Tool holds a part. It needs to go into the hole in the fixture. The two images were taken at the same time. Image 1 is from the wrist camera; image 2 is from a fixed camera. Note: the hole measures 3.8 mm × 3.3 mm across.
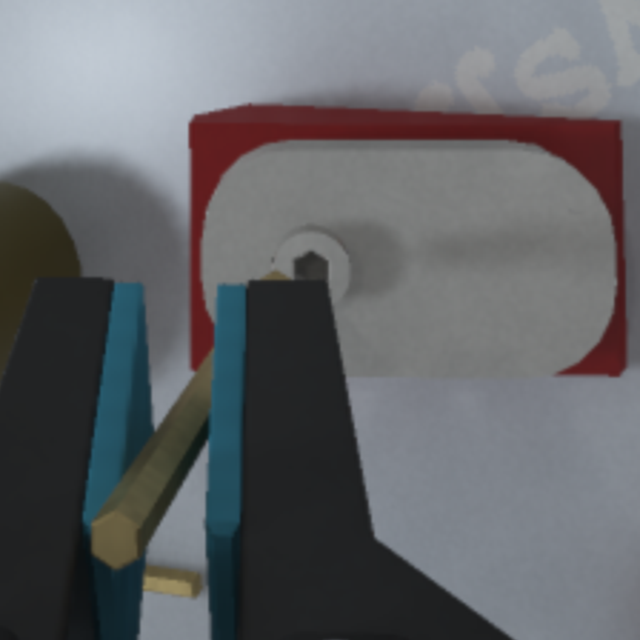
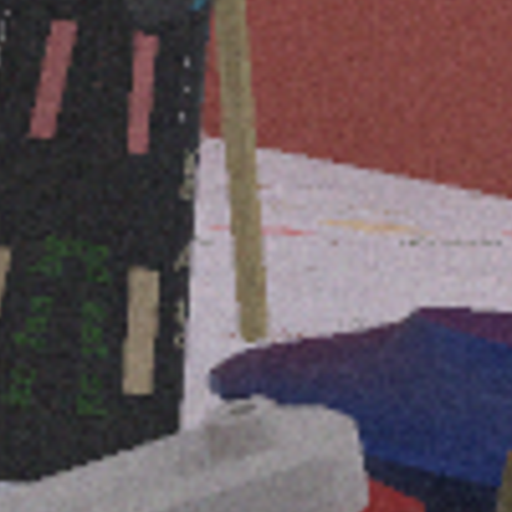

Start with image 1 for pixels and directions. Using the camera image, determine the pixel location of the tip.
(276, 286)
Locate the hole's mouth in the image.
(311, 271)
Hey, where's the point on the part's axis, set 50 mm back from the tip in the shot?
(162, 466)
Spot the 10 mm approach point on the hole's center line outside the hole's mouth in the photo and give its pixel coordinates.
(313, 294)
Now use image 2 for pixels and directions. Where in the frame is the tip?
(255, 339)
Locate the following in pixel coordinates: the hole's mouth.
(238, 410)
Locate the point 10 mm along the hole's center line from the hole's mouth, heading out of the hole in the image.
(218, 316)
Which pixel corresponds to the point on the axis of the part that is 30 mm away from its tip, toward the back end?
(231, 37)
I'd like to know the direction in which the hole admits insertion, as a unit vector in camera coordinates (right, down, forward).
[0.21, 0.87, 0.45]
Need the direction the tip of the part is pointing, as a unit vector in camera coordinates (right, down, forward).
[0.09, 0.90, 0.42]
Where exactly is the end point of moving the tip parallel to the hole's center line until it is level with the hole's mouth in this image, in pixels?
(267, 400)
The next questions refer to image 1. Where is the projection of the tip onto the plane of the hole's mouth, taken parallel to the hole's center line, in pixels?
(277, 271)
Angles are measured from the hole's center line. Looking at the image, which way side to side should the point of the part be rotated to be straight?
Left
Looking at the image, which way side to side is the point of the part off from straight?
Right
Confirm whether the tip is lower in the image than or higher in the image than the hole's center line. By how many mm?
0 mm
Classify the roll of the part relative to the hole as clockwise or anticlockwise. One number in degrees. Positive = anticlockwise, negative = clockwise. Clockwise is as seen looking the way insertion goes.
0
